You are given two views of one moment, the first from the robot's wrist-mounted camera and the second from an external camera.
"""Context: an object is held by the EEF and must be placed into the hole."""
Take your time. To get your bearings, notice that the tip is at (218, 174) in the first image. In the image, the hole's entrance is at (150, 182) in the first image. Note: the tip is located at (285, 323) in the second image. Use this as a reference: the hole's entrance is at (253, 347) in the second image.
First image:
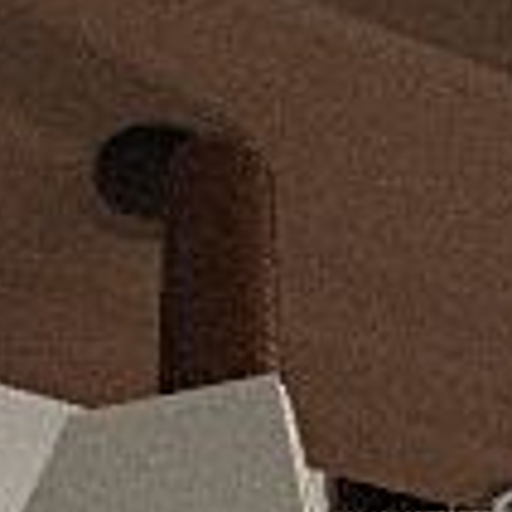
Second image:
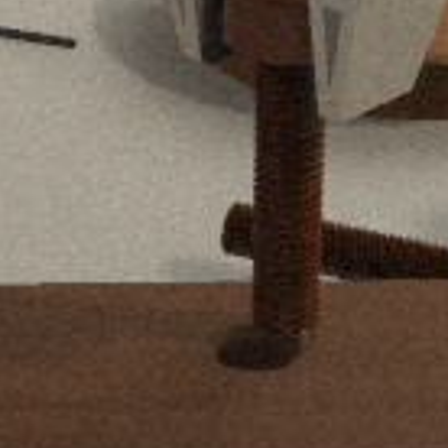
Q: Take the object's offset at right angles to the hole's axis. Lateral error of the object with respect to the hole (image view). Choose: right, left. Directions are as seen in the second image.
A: Right
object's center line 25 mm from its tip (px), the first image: (219, 375)
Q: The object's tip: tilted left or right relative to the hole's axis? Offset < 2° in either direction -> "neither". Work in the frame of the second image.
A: neither
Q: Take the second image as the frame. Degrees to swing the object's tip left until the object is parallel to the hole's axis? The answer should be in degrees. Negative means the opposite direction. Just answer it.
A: 1
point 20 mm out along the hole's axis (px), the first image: (155, 331)
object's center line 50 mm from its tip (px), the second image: (292, 13)
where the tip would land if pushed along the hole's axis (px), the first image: (218, 164)
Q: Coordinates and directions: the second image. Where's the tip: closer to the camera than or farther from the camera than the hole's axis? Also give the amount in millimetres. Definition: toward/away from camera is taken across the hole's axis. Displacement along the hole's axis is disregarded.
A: farther, 5 mm
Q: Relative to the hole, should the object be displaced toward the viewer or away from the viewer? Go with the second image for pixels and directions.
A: Toward the viewer
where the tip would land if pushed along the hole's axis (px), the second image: (284, 332)
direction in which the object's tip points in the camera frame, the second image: [0.04, 0.86, 0.51]
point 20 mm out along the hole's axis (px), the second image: (259, 224)
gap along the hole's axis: 2 mm
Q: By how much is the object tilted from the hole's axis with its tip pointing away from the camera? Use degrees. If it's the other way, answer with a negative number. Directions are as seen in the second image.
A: 3
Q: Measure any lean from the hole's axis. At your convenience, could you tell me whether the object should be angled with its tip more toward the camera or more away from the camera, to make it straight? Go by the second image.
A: Toward
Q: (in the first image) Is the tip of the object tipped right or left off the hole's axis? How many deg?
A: right, 3°
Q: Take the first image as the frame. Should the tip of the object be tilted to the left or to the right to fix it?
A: The tip should be tilted to the left.
